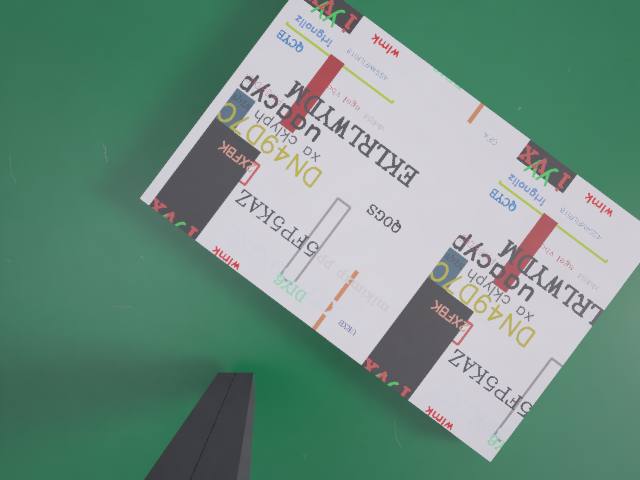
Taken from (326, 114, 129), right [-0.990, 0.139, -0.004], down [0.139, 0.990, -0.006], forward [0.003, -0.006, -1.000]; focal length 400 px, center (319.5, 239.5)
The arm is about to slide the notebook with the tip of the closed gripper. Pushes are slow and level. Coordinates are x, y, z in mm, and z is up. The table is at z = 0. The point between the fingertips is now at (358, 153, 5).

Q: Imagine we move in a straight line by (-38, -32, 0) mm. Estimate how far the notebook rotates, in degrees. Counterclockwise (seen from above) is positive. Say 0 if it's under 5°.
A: 0
